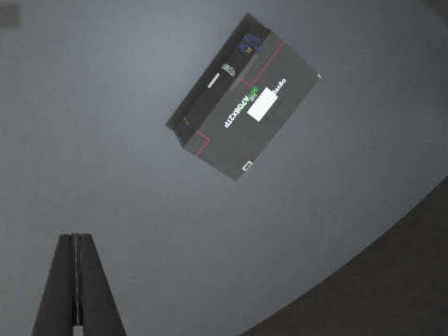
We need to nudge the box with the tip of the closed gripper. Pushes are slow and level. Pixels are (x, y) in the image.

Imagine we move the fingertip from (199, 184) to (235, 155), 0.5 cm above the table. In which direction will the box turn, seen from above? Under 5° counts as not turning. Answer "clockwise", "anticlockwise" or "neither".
anticlockwise
